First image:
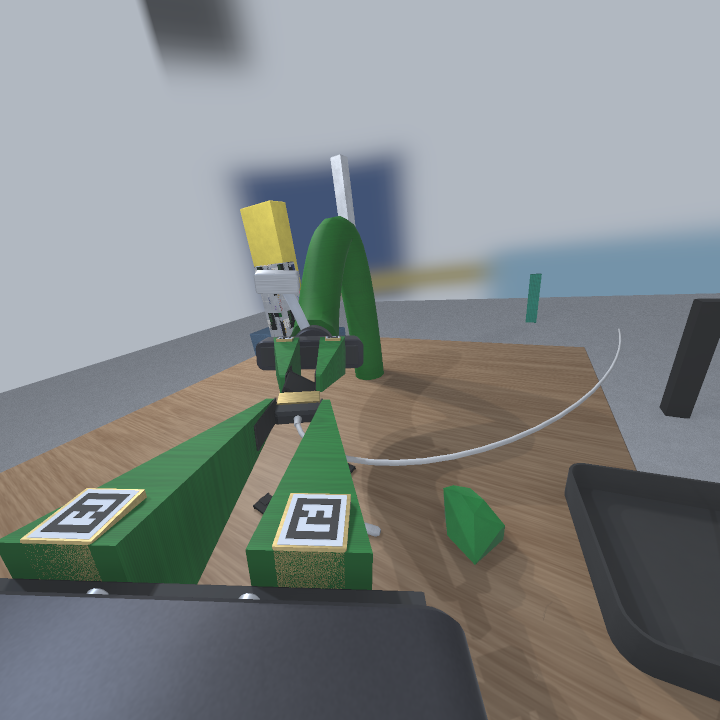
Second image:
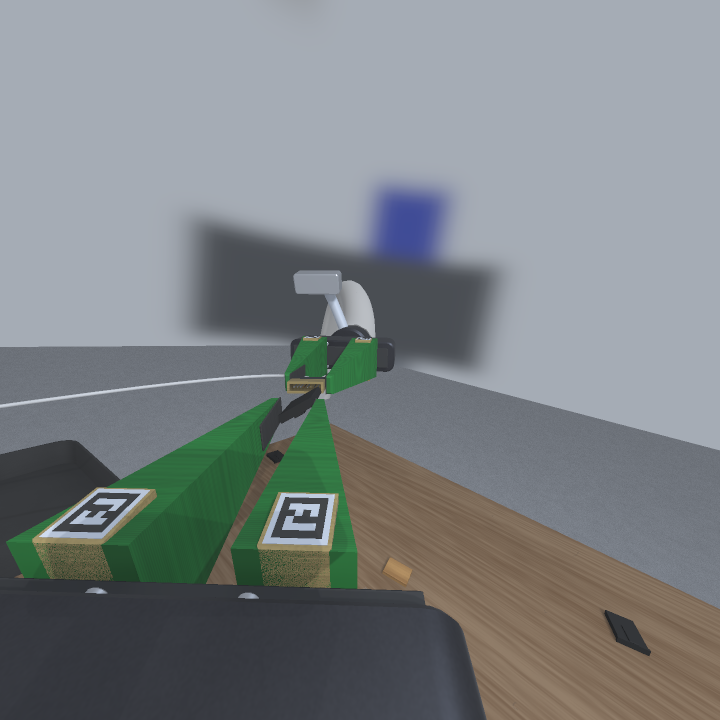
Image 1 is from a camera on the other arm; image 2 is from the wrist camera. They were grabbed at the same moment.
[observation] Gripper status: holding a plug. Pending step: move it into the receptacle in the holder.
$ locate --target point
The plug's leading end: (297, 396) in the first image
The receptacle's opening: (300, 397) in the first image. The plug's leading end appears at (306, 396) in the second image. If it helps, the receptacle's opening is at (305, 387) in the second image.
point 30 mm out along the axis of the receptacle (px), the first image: (302, 376)
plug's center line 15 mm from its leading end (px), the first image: (299, 387)
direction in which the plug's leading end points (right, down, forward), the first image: [0.10, 0.36, -0.93]
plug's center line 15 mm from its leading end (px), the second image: (301, 403)
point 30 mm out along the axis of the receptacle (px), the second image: (296, 397)
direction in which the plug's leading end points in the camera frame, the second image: [0.02, -0.16, 0.99]
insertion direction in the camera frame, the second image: [-0.02, -0.10, 0.99]
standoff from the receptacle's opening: 9 mm
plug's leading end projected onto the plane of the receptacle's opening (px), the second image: (308, 393)
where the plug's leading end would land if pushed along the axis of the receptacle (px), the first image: (296, 403)
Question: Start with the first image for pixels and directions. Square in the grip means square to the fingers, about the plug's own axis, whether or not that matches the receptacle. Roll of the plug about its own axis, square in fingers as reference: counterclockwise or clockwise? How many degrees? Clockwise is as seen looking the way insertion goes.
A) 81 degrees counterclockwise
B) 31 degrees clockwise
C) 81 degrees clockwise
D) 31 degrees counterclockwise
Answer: D
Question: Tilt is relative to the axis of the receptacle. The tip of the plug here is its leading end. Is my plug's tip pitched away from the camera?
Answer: No.
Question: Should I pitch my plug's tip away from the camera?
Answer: Yes.
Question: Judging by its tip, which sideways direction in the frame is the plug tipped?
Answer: Left
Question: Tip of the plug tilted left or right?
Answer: Left
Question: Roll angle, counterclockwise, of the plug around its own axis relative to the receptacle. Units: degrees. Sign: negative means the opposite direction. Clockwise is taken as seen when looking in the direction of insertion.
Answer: +31
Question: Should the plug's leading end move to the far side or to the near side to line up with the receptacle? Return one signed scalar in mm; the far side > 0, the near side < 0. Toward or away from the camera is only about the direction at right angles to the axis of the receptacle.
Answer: -5
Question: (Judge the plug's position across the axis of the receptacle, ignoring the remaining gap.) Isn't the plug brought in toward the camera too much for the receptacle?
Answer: No
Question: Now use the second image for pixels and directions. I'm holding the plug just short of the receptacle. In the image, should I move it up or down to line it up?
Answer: up
